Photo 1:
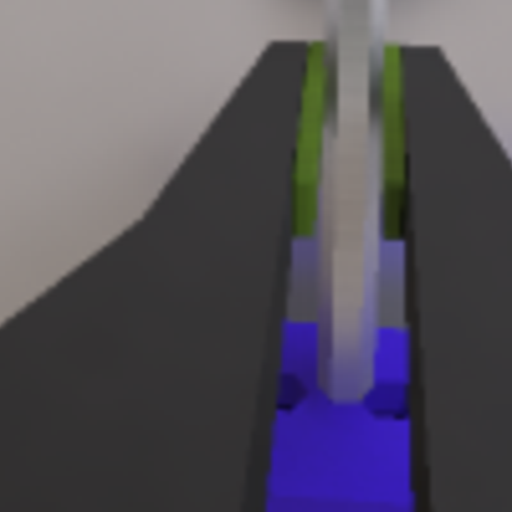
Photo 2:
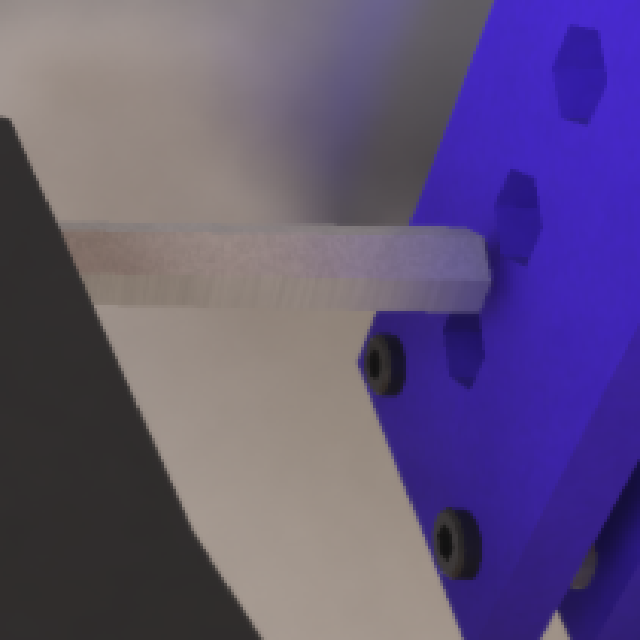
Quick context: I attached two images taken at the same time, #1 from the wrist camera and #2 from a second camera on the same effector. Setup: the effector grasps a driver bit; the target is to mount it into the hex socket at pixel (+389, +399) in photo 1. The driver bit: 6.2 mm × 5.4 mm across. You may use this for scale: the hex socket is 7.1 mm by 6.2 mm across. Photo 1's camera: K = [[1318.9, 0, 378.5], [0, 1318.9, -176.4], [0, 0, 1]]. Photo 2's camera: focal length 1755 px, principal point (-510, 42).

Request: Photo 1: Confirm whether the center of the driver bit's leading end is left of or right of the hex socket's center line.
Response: left
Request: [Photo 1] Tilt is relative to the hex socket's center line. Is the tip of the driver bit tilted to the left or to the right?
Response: The tip is tilted to the right.
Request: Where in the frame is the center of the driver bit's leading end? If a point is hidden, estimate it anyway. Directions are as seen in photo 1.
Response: (345, 387)
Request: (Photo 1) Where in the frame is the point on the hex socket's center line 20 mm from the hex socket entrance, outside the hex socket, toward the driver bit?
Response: (405, 237)
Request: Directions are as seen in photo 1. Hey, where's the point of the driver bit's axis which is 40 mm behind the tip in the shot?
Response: (354, 49)
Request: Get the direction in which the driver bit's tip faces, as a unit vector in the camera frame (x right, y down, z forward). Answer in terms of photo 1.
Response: [-0.03, 0.97, 0.24]
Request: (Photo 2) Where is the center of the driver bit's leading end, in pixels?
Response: (477, 269)
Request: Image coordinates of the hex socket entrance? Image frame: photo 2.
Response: (517, 216)
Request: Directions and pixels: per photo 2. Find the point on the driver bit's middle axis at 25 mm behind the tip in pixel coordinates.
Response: (109, 263)
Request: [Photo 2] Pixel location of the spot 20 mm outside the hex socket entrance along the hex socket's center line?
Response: (216, 201)
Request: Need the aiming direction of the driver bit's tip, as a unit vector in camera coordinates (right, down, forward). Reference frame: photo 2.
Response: [0.99, 0.00, -0.14]
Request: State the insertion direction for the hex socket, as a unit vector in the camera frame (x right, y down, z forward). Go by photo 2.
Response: [0.99, 0.04, -0.11]
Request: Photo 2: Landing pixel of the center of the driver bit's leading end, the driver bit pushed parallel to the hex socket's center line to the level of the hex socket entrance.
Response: (495, 270)
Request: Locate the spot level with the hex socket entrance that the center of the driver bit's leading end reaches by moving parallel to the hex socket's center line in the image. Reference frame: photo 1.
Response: (344, 396)
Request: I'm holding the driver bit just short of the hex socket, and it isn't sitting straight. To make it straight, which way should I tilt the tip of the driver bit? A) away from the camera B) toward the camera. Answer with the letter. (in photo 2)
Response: A
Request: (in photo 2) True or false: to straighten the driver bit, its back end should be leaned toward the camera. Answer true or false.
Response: true
